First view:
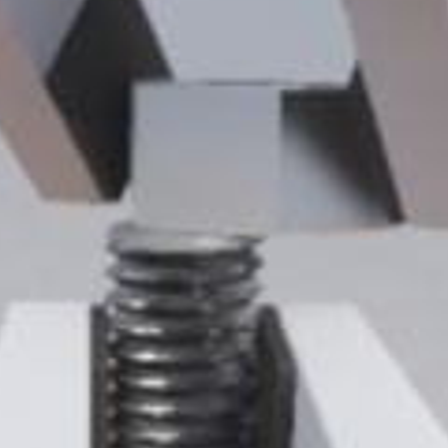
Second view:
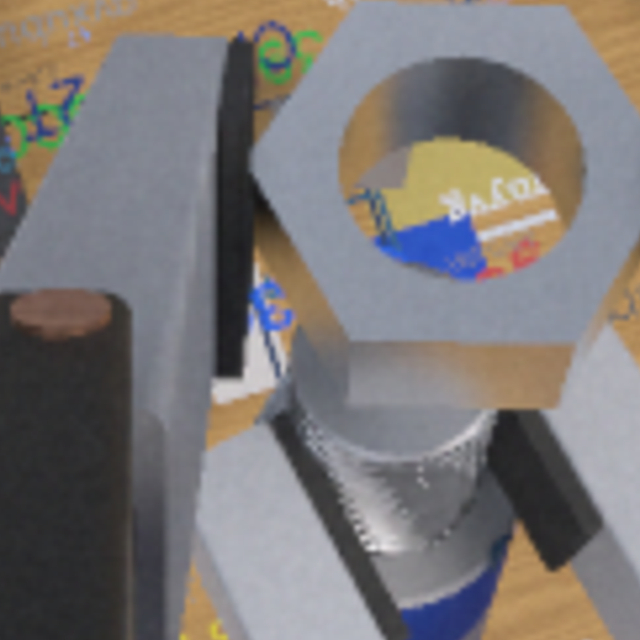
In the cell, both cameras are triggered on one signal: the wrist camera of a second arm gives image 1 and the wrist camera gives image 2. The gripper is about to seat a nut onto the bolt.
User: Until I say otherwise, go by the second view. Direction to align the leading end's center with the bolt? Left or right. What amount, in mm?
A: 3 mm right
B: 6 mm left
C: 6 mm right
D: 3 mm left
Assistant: D
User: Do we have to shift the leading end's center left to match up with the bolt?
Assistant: yes
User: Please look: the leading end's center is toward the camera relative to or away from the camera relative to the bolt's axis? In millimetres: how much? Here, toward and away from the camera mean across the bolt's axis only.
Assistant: away, 9 mm
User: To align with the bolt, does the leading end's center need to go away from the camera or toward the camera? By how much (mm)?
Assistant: toward, 9 mm
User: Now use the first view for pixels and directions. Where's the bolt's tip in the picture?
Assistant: [184, 227]
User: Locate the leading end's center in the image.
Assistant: [259, 219]
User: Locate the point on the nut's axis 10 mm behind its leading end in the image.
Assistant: [261, 119]
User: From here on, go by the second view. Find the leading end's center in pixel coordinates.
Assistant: [450, 242]
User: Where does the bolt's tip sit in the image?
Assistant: [397, 357]
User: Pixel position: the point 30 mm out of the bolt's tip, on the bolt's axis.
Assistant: [415, 185]
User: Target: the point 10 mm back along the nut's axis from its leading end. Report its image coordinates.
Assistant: [459, 186]
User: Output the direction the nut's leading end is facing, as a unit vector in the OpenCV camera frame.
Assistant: [-0.03, 0.49, 0.87]
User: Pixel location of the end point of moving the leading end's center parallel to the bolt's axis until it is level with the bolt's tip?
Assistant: [450, 243]
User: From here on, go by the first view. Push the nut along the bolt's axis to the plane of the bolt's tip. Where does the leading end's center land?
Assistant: [259, 220]
